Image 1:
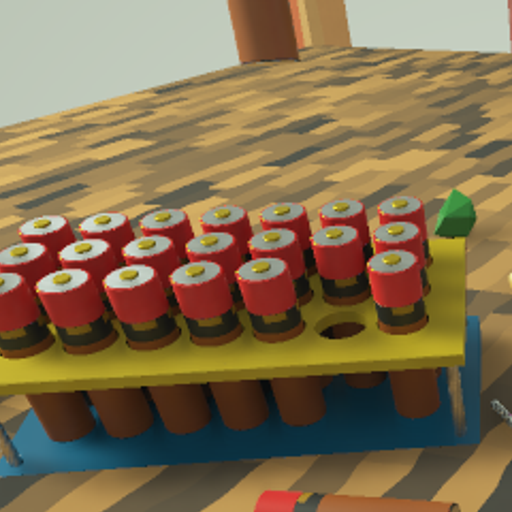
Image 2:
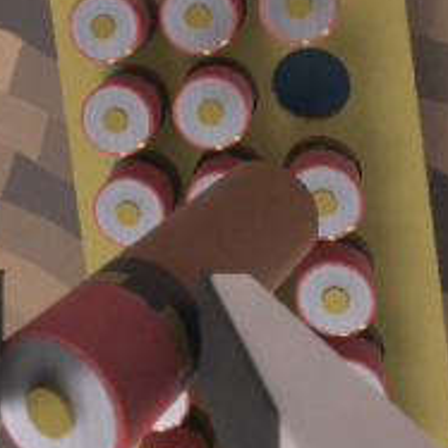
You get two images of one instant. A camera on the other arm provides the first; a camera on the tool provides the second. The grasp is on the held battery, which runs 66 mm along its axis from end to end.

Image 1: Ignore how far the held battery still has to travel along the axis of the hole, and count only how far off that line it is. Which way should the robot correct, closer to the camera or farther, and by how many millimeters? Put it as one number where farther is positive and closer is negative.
-8.7 mm

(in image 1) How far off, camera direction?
8.7 mm too far from the camera.

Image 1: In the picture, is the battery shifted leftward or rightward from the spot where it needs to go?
It's shifted leftward.

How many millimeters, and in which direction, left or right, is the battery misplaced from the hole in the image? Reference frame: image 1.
2.7 mm, left

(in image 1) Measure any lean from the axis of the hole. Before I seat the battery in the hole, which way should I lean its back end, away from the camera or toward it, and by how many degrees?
Toward the camera, by 19 degrees.
